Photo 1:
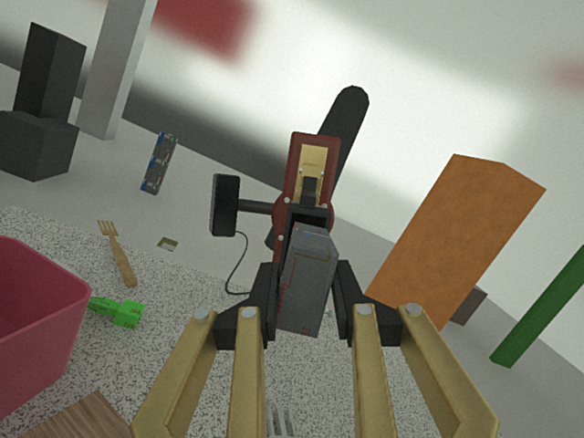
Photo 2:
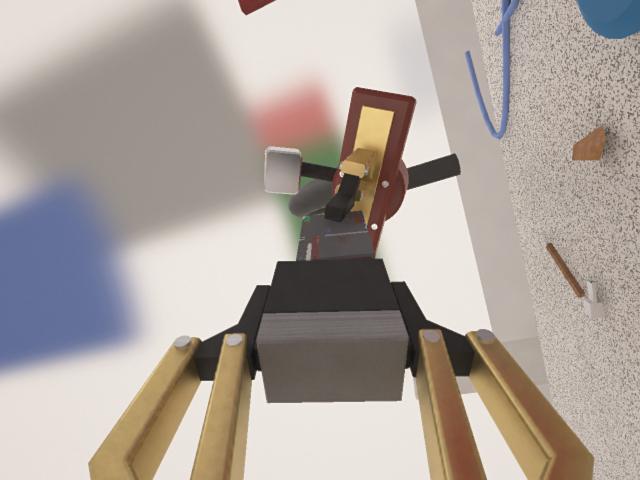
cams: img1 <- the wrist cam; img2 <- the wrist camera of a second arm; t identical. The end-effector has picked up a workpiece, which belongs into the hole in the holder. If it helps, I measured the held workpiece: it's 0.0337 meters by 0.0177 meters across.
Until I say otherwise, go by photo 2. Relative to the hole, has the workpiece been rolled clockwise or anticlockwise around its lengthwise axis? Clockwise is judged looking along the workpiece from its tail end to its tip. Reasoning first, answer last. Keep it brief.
Across its tip, its midline runs from x=300, y=278 to x=373, y=272
Matched to the hole, that would run from x=300, y=276 to x=373, y=274
So it's rolled about 4° clockwise
=> clockwise
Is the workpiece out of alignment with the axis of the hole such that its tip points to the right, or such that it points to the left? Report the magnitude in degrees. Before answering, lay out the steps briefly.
Tip at x=337, y=275
50 mm back along its center line: x=333, y=229
If it were straight, that would be at x=333, y=228
The difference has a component of 0.0 px to the left
At about 1.74 px/mm, that's 0.0 / 1.74 = 0.0 mm
Its tail end leans asin(0.0 / 50) = 0° that way
=> 0°
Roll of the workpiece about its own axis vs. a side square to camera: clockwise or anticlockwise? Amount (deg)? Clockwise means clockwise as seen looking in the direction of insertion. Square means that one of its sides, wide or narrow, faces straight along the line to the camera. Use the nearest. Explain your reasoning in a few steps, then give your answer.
Across its tip, its midline runs from x=300, y=278 to x=373, y=272
Square to the camera, that would run from x=300, y=277 to x=373, y=273
So it's rolled about 2° clockwise
=> clockwise, 2°
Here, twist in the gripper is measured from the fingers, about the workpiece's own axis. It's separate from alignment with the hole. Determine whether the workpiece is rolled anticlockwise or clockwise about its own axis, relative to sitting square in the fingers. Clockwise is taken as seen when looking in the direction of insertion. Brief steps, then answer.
Across its tip, its midline runs from x=300, y=278 to x=373, y=272
Square in the fingers, that would run from x=300, y=270 to x=372, y=280
So it's rolled about 16° clockwise
=> clockwise
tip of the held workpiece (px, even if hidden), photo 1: x=303, y=254
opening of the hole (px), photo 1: x=304, y=245
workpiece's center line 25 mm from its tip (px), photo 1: x=304, y=268
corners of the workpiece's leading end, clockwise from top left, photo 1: x=296, y=223, x=324, y=230, x=310, y=284, x=283, y=278
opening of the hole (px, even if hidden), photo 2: x=330, y=286
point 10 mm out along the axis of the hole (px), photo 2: x=329, y=273
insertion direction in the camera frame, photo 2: [-0.01, 0.44, -0.90]
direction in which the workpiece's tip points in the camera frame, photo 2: [-0.01, 0.43, -0.90]
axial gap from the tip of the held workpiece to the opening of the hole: 8.5 mm
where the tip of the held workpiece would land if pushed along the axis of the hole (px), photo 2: x=337, y=286
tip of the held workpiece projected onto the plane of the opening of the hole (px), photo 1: x=303, y=250
